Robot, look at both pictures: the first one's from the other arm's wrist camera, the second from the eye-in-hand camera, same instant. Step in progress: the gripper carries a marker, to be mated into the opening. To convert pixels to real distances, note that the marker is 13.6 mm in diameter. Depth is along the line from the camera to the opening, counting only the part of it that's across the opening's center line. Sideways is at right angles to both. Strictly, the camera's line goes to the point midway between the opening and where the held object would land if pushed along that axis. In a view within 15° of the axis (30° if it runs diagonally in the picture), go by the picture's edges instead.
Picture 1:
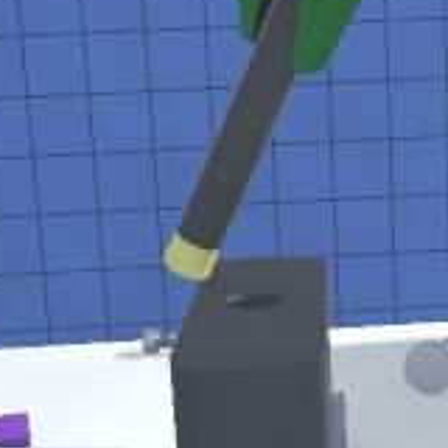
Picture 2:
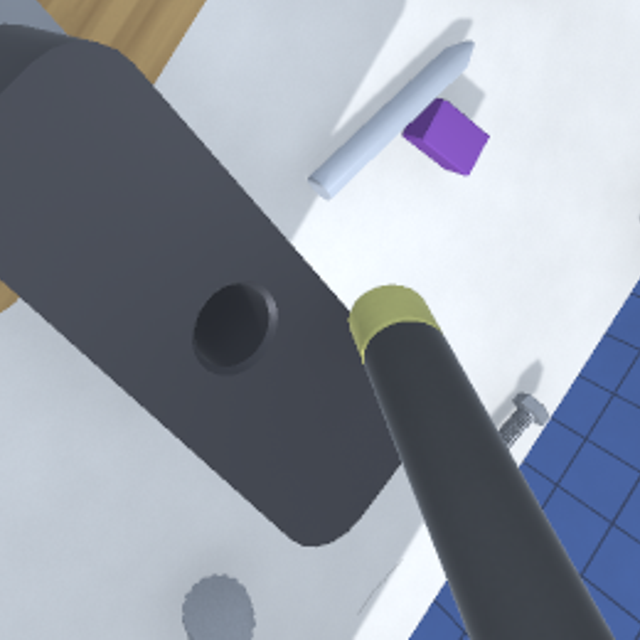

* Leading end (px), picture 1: (185, 269)
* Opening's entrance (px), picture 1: (253, 300)
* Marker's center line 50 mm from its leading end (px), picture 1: (254, 110)
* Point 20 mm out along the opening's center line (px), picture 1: (249, 227)
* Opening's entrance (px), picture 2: (235, 328)
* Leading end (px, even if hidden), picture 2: (386, 314)
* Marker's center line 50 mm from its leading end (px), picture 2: (530, 619)
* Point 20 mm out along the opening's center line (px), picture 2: (310, 392)
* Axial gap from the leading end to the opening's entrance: 4.7 mm
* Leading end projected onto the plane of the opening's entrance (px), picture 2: (368, 302)
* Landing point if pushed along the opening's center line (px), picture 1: (186, 285)
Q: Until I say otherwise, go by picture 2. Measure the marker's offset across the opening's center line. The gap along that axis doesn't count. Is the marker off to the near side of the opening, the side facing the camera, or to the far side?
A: far
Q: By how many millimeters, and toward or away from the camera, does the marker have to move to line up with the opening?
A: 21.9 mm toward the camera.
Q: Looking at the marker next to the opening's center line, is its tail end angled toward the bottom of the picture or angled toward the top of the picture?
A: Down
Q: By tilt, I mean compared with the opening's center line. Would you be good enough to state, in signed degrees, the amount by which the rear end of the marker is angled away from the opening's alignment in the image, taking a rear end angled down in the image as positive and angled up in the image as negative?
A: +25°
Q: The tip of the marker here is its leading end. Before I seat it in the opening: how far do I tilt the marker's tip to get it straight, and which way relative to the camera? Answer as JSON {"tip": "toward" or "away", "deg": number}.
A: {"tip": "toward", "deg": 12}
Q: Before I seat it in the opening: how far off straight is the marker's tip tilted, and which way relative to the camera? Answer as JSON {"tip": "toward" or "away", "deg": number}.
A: {"tip": "away", "deg": 12}
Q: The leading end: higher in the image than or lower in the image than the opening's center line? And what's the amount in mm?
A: Higher, 16.5 mm
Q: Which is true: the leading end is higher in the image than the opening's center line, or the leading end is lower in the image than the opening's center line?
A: Higher
